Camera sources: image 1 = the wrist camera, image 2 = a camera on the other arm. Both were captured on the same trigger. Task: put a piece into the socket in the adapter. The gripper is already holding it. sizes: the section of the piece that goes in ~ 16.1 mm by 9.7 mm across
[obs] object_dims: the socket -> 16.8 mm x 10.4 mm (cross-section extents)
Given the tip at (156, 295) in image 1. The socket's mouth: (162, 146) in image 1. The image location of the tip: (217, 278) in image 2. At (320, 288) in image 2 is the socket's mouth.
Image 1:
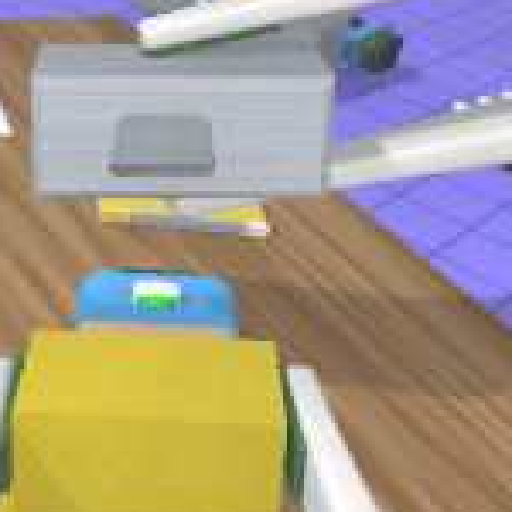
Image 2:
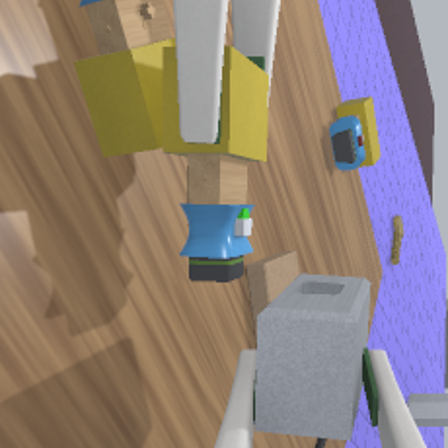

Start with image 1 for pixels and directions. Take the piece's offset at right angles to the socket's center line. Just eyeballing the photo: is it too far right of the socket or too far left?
It's too far left.
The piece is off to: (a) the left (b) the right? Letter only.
a
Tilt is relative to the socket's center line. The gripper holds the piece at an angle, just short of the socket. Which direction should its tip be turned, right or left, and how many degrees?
Left, 2.9 degrees
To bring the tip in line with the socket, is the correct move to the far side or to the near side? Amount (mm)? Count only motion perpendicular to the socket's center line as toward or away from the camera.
Near side, 25.4 mm
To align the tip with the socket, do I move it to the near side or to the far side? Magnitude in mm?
Near side, 25.4 mm
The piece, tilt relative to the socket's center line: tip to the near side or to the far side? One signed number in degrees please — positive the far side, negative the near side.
-0.8
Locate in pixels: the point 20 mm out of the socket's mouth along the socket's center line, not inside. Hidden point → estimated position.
(166, 187)
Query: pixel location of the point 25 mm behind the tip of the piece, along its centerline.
(152, 369)
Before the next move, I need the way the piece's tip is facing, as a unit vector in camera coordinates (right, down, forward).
[0.04, -0.37, 0.93]
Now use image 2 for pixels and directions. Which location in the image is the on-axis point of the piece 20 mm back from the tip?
(218, 196)
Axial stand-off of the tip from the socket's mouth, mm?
0.6 mm
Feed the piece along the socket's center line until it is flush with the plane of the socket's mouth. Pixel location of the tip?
(217, 280)
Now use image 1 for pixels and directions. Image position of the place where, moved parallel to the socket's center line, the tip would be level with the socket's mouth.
(156, 294)
